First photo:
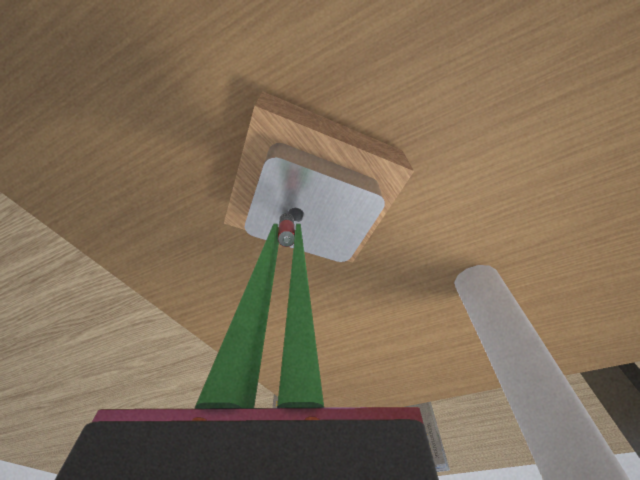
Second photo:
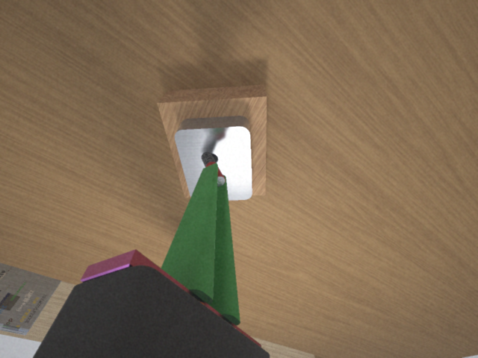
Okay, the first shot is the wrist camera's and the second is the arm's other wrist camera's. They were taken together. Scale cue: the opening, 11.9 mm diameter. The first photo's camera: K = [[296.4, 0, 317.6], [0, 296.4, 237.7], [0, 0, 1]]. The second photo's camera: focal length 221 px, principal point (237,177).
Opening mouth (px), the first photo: (295,215)
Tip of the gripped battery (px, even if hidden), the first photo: (286,219)
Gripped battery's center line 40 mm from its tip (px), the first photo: (286,236)
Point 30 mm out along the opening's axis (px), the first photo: (293,241)
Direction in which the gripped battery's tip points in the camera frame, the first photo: [-0.10, -0.31, 0.94]
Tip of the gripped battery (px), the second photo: (206,156)
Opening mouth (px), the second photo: (211,158)
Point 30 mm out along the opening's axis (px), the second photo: (207,177)
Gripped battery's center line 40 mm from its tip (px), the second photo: (217,178)
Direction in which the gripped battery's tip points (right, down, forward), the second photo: [-0.34, -0.53, 0.78]
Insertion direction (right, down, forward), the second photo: [0.02, -0.62, 0.78]
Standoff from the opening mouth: 4 mm
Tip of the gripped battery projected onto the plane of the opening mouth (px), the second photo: (207,154)
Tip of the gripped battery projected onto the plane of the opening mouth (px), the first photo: (287,216)
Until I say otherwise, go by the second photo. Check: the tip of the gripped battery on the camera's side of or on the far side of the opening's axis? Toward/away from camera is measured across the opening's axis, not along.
Camera's side
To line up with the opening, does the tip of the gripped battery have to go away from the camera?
Yes
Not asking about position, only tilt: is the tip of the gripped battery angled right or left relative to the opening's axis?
Left
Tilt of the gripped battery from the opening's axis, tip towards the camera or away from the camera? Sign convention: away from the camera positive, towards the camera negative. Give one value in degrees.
+10.0
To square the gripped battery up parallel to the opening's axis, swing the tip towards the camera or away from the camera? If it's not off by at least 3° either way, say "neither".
Towards
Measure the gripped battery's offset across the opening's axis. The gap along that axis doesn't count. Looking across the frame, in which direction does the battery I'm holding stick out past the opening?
To the left.
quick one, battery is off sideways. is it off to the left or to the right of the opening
to the left
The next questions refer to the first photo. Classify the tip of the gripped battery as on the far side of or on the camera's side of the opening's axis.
Far side
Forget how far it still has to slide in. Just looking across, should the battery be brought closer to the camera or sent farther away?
closer
